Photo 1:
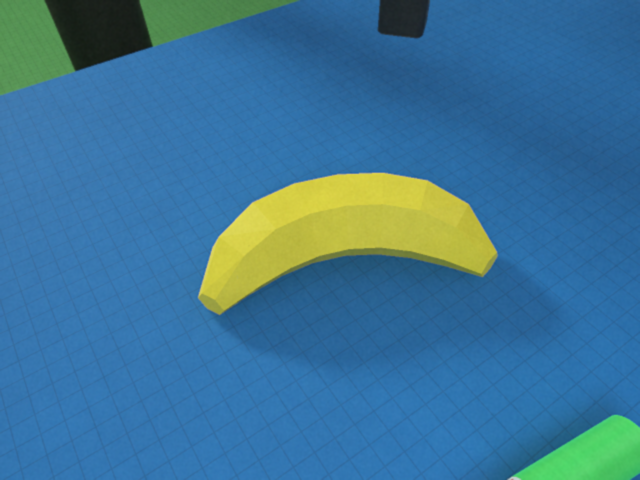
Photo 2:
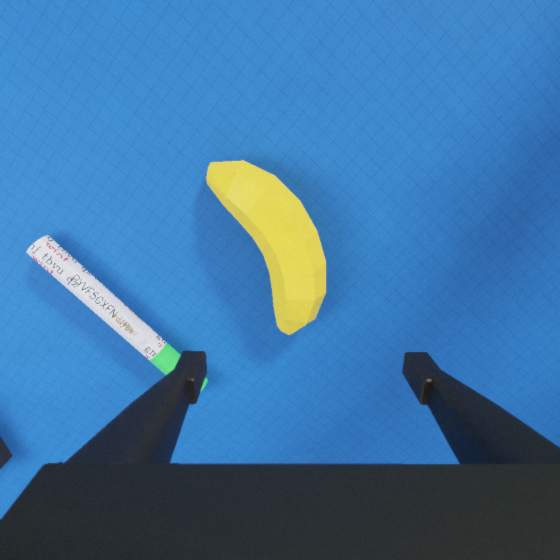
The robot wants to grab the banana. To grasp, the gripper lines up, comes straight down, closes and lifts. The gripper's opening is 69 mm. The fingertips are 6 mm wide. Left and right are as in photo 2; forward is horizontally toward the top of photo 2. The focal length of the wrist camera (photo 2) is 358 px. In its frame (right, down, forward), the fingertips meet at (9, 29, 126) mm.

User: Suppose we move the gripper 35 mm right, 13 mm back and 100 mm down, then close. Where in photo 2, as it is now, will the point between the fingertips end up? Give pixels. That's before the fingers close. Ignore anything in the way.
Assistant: (348, 296)

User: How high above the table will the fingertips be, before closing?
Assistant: 16 mm

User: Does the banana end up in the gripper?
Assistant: No

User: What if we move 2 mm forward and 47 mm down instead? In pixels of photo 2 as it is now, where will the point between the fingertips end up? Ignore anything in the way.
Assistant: (298, 306)

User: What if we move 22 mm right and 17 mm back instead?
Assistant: (363, 402)

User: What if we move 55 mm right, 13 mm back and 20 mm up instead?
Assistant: (484, 434)
